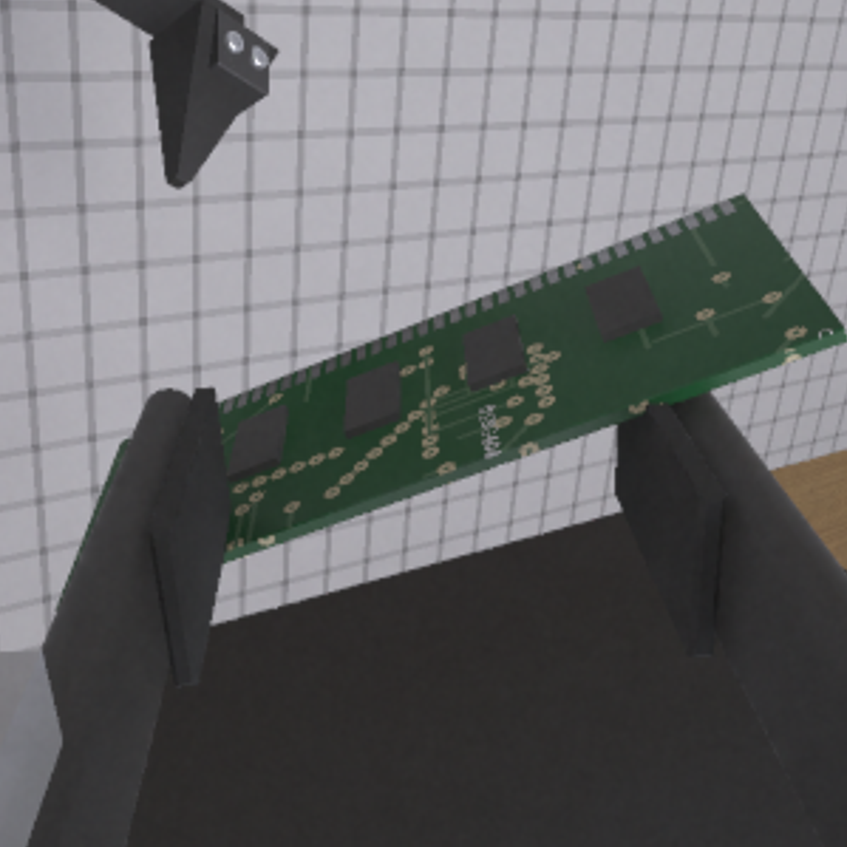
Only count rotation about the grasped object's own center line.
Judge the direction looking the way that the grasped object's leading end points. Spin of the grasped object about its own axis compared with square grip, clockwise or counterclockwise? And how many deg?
20.6° counterclockwise

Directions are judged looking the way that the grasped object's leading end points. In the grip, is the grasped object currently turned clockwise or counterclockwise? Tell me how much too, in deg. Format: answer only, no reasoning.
20.6° counterclockwise

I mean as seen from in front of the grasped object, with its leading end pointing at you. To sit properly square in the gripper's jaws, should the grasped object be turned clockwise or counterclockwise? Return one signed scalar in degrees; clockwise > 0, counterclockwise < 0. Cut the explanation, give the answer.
-20.6

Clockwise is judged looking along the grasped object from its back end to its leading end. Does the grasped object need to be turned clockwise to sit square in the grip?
yes
